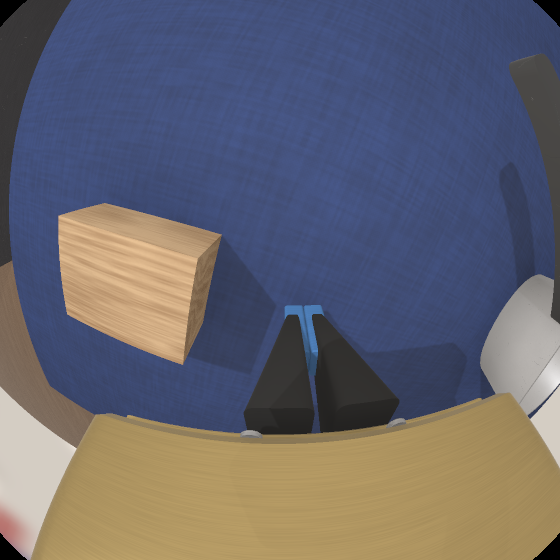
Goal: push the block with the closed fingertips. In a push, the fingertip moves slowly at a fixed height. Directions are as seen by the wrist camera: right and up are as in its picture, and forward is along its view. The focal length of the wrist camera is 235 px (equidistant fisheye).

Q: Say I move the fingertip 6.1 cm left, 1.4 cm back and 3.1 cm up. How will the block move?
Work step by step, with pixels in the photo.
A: The push goes from (302, 316) to (169, 249).
In the photo, it goes mostly left.
The center of mass is at (133, 276). Projected to the push's height, it's at (144, 268).
The push's line passes above the center of mass.
Pushing left, above the center of mass, turns it counterclockwise.
Answer: It slides, and turns counterclockwise by about 25° (seen from above).

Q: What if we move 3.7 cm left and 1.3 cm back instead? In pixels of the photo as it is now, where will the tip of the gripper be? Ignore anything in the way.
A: (219, 320)
